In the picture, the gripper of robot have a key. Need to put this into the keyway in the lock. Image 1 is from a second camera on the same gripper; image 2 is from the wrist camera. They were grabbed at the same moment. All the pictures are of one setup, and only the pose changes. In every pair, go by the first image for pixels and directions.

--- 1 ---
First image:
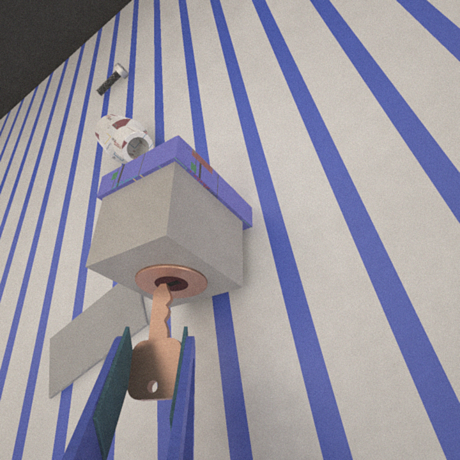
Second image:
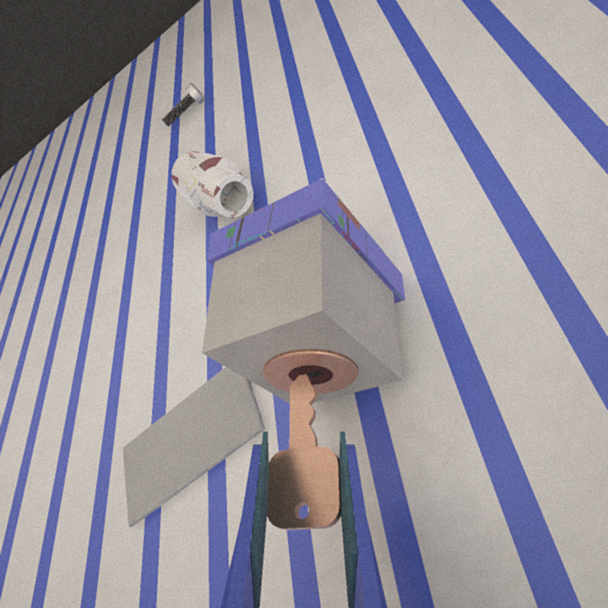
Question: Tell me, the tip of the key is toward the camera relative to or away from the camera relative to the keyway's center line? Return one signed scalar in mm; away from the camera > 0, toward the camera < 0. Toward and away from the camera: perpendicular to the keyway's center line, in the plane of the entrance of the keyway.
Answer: -3.2

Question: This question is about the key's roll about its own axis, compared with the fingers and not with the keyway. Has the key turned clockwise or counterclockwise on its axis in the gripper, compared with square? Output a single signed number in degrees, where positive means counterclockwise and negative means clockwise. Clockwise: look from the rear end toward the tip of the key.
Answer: 19.4

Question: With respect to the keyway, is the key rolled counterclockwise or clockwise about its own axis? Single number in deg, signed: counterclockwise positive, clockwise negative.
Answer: -14.5
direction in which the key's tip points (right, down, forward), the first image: [0.00, -0.86, 0.51]

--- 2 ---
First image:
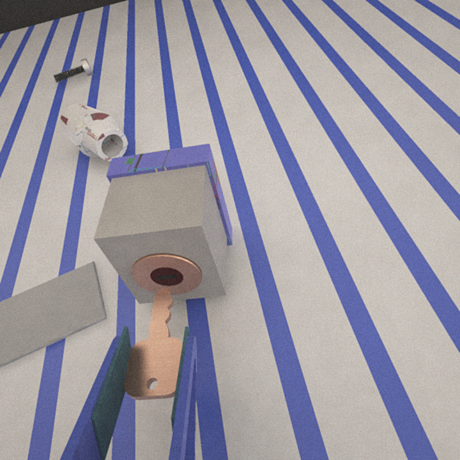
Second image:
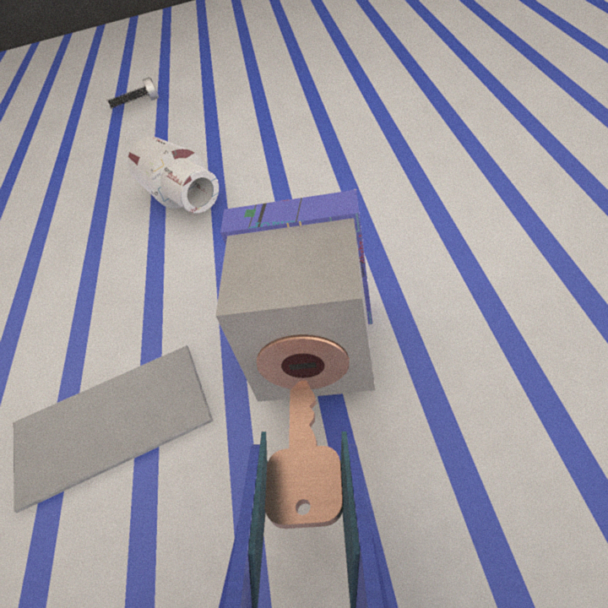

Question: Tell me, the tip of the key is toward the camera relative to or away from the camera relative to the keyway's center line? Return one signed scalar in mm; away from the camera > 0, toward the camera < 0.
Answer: -0.2

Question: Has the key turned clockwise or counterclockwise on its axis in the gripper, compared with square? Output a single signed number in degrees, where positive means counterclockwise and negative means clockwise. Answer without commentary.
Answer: 10.3

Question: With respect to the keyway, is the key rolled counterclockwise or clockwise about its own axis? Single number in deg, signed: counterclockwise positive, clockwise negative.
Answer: 0.0
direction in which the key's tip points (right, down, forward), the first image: [0.00, -0.75, 0.66]

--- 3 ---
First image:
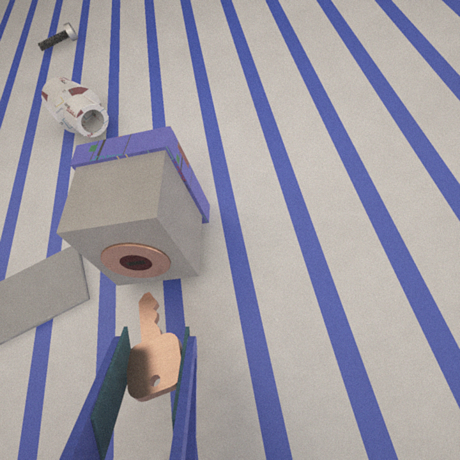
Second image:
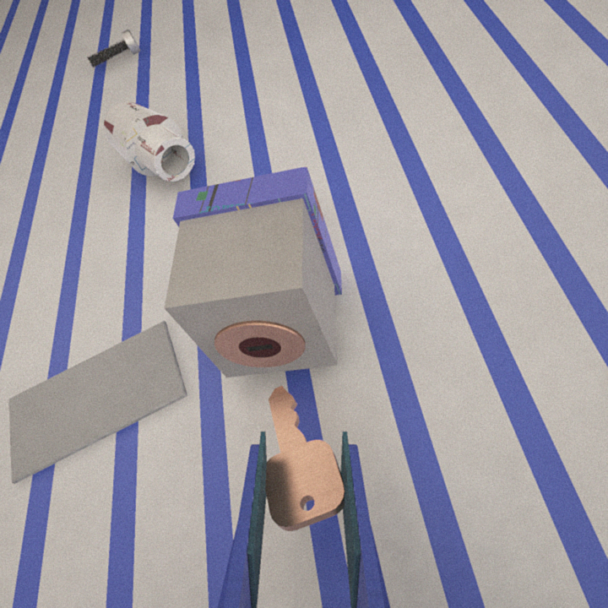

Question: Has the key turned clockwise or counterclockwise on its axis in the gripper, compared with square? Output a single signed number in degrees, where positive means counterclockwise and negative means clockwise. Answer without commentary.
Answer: 17.9

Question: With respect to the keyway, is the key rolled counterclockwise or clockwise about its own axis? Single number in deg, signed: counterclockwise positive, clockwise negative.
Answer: 1.8
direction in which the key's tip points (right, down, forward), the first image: [-0.23, -0.67, 0.71]
